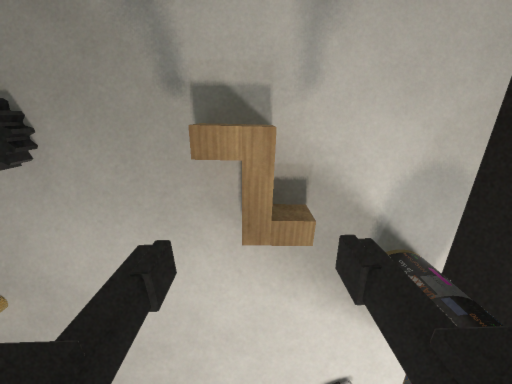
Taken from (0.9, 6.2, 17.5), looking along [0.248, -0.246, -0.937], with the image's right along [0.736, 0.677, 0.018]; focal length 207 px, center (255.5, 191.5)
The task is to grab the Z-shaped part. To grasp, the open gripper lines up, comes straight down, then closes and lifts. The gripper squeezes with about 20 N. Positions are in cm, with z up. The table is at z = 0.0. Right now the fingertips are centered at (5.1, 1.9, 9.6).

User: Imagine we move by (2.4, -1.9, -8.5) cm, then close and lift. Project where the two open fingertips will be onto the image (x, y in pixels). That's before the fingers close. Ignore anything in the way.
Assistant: (217, 223) and (300, 221)

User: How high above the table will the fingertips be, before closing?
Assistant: 1.1 cm

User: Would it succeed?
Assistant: No

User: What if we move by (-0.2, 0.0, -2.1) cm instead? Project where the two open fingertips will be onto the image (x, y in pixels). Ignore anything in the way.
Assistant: (185, 231) and (320, 227)

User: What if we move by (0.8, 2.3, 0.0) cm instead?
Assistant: (219, 234) and (387, 229)
